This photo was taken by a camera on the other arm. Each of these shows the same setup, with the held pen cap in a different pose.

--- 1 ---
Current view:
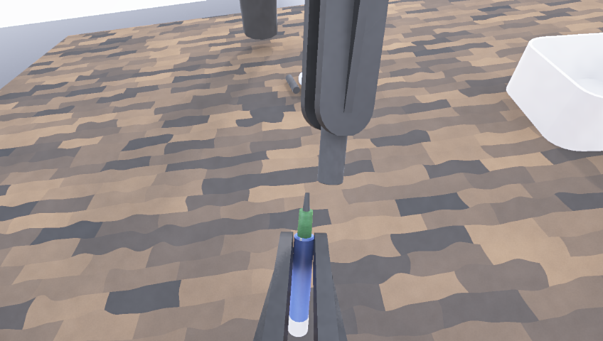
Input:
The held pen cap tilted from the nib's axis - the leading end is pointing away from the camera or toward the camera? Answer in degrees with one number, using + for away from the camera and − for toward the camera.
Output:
2.3
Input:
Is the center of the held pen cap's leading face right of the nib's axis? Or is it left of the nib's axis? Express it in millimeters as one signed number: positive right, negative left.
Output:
8.7
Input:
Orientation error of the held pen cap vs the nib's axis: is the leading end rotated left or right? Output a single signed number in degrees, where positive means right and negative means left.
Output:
0.2
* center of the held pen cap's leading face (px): (330, 181)
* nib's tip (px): (307, 193)
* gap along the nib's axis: 4.9 mm

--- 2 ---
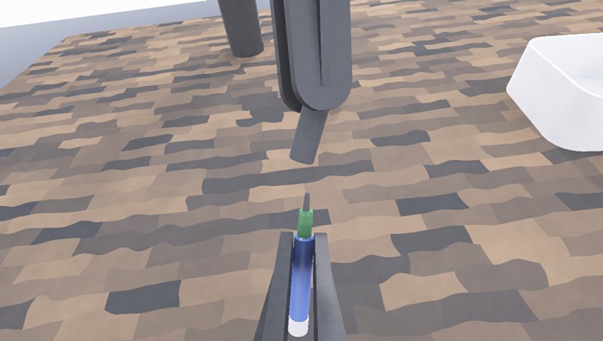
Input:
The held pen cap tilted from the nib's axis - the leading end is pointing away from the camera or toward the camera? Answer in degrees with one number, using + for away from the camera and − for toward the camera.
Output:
2.2
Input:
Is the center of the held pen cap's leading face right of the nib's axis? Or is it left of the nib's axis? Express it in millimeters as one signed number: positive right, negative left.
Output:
-3.4
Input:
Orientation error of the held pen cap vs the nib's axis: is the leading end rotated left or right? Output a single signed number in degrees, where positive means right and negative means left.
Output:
-11.9
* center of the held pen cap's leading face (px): (301, 160)
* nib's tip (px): (307, 193)
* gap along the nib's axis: 12.5 mm

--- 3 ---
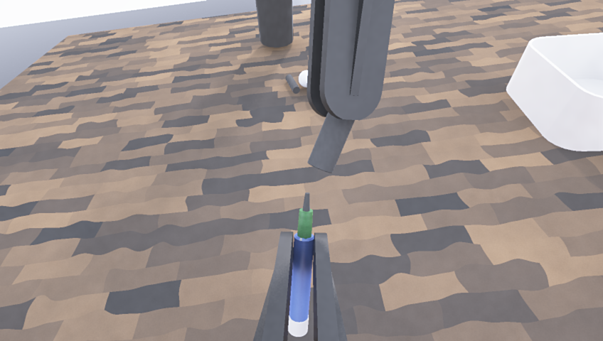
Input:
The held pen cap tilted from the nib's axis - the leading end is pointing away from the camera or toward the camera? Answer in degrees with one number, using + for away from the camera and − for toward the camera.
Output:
-4.7
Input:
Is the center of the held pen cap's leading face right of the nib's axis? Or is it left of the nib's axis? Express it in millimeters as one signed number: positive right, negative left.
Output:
4.1
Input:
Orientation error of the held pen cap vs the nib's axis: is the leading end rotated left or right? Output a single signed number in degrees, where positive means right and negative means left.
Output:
-18.3
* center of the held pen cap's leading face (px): (319, 167)
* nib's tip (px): (307, 193)
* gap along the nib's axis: 11.1 mm

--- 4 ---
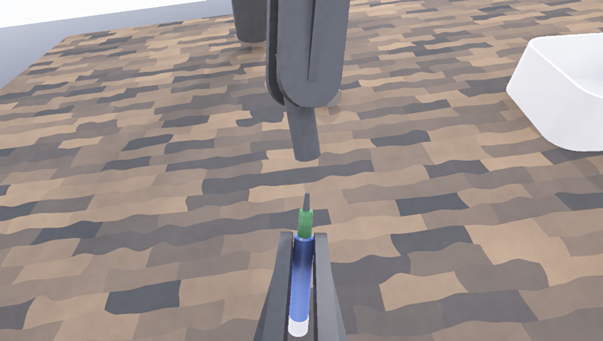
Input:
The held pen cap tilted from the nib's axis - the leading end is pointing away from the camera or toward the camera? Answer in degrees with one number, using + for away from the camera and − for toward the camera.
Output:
14.4
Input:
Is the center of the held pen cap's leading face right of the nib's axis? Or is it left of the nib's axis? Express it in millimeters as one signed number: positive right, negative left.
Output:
-0.8
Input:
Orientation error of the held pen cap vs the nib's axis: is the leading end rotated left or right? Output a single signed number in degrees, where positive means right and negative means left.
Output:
12.0
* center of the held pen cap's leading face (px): (307, 156)
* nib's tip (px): (307, 193)
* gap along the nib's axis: 14.7 mm

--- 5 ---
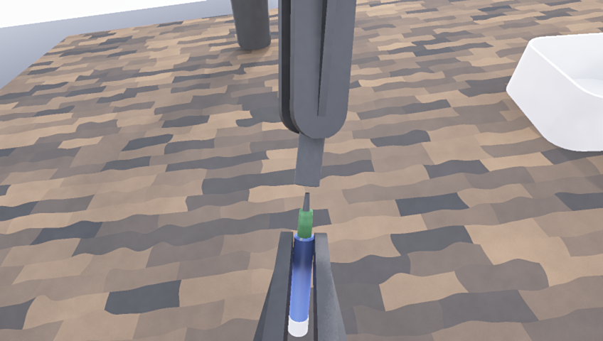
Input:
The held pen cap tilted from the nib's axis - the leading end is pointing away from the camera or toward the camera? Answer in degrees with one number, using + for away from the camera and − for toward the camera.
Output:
-9.9
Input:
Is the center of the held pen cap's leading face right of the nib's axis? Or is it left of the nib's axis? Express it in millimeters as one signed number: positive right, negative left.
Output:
-0.5
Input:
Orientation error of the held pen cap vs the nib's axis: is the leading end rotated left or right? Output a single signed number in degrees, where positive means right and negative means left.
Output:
-2.4
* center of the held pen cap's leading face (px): (306, 185)
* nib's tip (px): (307, 193)
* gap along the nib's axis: 2.9 mm

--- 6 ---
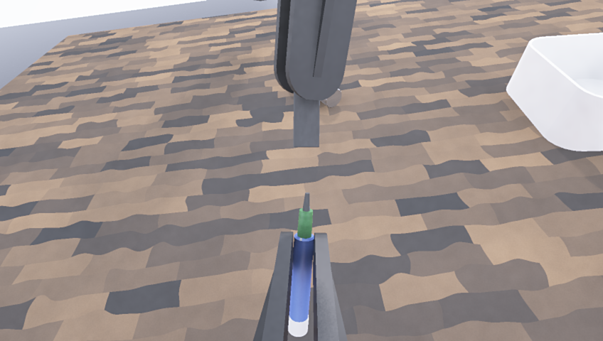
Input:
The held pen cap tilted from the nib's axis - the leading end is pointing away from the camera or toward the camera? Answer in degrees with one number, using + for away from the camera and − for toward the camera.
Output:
-8.1
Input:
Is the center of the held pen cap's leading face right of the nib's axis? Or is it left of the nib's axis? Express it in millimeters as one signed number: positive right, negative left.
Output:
-1.7
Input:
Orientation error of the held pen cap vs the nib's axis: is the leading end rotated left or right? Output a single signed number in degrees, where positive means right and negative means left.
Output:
3.4
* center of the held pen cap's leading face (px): (306, 147)
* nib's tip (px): (307, 193)
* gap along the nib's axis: 17.8 mm

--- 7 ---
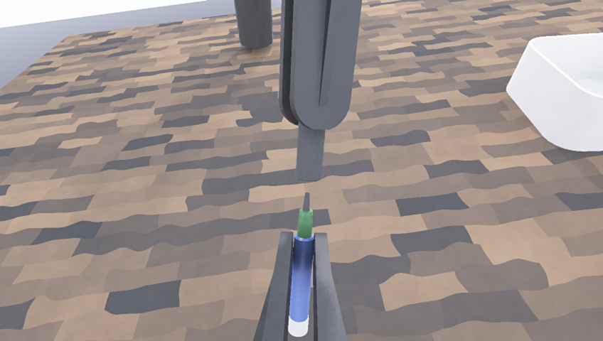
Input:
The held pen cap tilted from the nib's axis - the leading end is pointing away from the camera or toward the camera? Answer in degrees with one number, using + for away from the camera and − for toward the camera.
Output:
0.0
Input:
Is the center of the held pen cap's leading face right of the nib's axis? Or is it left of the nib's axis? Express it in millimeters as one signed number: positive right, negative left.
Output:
0.0
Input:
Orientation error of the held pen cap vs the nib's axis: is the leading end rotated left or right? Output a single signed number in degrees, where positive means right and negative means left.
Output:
0.0
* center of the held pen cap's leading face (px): (308, 178)
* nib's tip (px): (307, 193)
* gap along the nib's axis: 6.2 mm

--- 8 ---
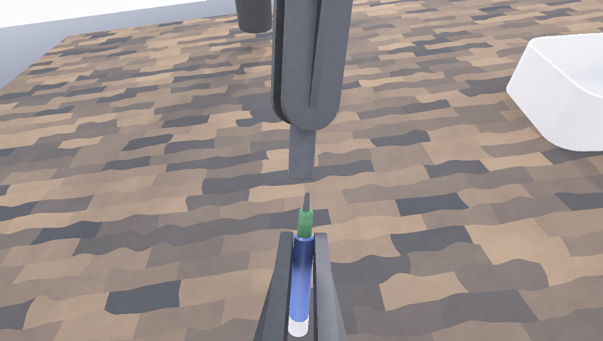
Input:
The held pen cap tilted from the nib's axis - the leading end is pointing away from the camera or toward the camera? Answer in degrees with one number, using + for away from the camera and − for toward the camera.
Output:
-3.1
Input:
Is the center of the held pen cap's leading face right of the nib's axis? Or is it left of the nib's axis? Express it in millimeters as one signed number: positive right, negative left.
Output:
-3.1
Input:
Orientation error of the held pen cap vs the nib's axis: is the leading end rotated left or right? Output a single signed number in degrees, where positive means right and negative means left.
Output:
1.0
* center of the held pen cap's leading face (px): (300, 176)
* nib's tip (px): (307, 193)
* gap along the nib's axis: 6.0 mm
